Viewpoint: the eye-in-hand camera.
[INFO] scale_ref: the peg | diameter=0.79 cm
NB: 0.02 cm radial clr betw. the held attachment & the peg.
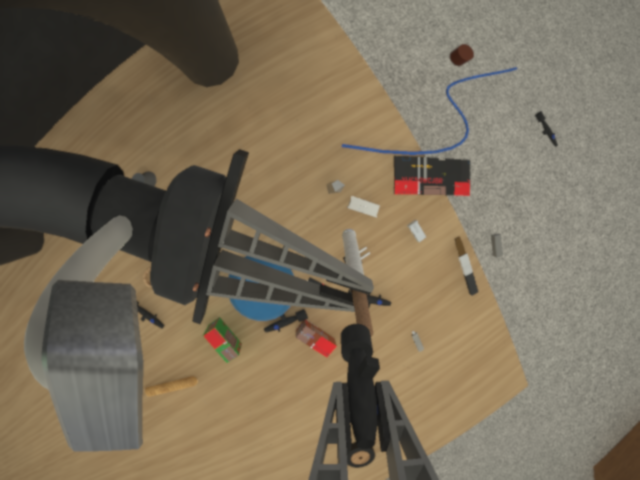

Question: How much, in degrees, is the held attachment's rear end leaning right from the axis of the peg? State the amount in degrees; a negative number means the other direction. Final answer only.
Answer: -1

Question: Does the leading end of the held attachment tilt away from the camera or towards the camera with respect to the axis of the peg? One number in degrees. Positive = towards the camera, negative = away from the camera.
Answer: -2

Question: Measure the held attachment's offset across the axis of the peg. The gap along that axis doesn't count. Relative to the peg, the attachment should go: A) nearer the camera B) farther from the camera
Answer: B

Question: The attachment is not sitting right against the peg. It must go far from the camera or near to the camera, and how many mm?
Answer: Far from the camera, by 9 mm.

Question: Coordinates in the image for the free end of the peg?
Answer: [365, 333]

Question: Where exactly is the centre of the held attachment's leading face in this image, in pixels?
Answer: [355, 334]

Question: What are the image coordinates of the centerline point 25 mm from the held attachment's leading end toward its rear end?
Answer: [359, 373]

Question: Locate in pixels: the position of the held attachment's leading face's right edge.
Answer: [370, 332]

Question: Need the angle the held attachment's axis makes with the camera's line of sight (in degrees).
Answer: 40

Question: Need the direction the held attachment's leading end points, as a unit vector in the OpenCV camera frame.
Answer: [0.01, -0.43, 0.90]

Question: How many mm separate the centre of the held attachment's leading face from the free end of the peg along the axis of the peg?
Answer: 10 mm

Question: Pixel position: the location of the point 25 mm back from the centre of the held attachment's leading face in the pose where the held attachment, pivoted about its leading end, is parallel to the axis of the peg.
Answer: [360, 375]

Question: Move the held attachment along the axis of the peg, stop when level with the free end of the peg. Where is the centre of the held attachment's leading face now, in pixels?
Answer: [353, 320]

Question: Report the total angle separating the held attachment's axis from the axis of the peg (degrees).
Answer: 2
